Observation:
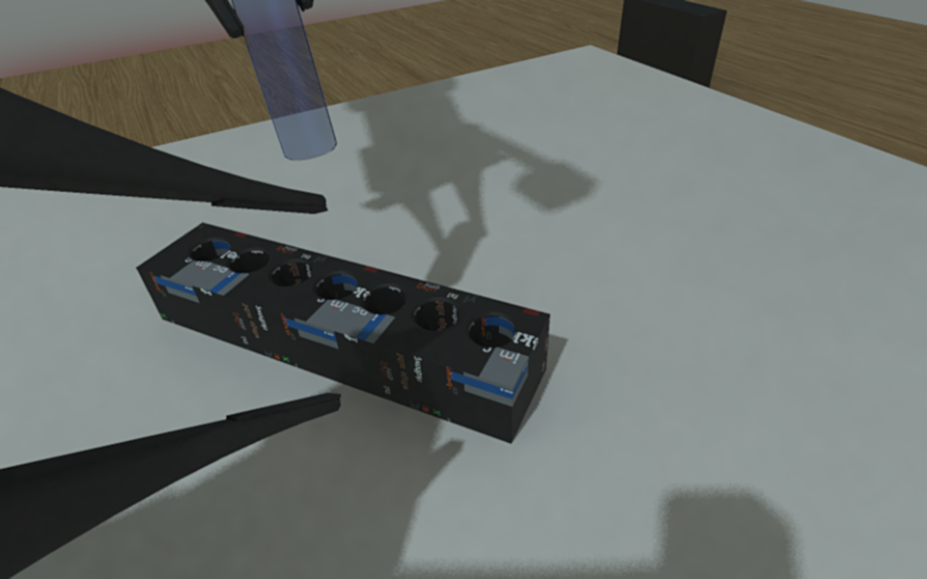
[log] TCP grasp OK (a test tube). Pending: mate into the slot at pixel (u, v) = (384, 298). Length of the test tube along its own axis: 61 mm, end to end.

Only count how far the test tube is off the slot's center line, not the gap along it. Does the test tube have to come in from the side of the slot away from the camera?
No
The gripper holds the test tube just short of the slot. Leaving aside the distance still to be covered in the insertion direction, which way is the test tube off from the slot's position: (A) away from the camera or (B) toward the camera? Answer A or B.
B
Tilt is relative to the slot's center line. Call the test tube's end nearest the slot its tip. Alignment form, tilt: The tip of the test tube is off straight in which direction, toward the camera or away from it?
The tip is off straight by 8° toward the camera.
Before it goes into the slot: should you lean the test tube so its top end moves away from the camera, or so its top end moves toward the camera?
toward
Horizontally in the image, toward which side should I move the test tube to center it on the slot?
The right.
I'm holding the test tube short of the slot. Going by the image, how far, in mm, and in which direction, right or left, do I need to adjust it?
16.0 mm, right
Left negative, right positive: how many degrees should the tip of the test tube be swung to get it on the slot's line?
-5°
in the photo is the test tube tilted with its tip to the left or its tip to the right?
right
